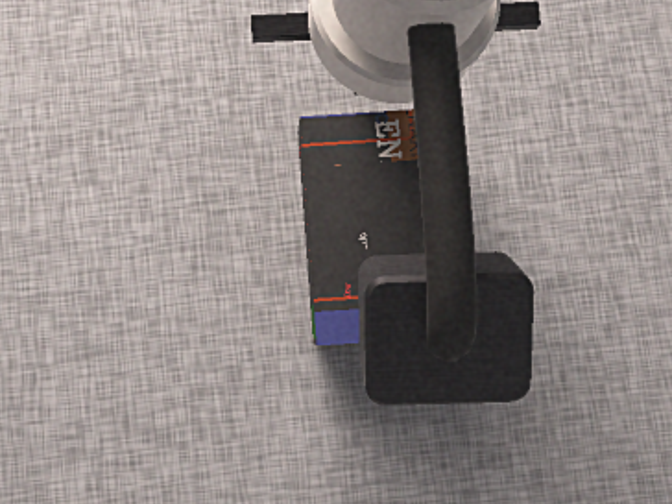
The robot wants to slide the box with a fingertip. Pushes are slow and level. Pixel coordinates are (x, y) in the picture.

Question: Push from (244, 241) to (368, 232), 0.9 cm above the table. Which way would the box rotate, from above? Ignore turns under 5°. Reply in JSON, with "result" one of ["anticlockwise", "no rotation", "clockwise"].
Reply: {"result": "no rotation"}

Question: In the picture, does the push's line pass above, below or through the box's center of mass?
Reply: Through it

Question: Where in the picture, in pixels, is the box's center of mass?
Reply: (380, 227)

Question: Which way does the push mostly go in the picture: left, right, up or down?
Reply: right
